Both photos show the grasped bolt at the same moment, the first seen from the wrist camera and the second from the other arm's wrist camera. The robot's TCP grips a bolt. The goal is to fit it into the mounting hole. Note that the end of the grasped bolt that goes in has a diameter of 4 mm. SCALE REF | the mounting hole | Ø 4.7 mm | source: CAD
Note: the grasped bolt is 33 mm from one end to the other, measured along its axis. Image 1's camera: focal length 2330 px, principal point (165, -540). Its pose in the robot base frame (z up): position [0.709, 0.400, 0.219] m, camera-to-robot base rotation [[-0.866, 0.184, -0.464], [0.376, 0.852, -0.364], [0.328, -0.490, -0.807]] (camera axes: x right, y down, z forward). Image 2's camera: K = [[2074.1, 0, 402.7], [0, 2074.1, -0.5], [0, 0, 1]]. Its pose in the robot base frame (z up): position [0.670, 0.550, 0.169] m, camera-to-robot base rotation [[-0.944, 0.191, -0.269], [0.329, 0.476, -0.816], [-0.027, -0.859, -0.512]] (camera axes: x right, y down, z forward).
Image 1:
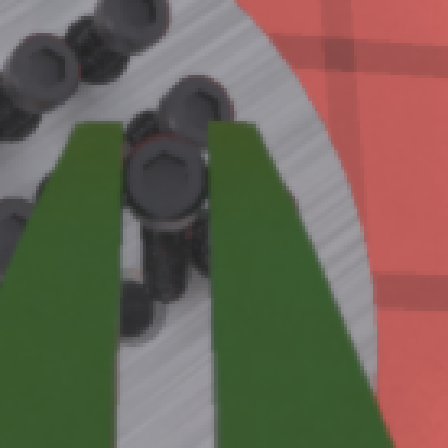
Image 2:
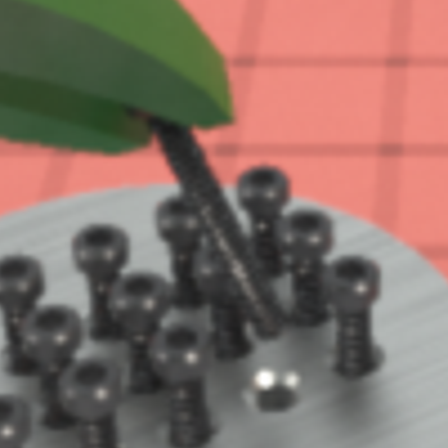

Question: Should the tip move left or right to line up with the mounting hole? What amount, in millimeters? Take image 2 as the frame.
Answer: 0.4 mm left
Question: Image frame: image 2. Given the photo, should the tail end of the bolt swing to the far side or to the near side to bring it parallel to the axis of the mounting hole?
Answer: Near side
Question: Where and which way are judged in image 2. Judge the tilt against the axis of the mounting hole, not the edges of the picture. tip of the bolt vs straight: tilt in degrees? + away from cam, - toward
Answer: -4°
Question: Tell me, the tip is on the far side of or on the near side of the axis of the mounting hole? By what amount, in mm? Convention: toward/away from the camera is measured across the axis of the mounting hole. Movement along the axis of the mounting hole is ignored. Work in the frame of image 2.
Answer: 0.5 mm to the far side
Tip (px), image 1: (165, 280)
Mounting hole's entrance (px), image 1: (131, 306)
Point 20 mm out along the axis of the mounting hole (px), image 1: (212, 255)
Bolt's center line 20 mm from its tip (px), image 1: (165, 220)
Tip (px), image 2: (273, 330)
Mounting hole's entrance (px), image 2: (274, 392)
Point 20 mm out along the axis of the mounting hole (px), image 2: (262, 239)
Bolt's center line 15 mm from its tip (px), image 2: (216, 217)
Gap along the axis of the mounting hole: 7.9 mm
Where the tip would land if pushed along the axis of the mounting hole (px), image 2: (278, 388)
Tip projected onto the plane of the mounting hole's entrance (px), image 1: (135, 299)
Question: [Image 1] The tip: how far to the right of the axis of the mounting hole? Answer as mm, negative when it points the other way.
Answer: +0.3
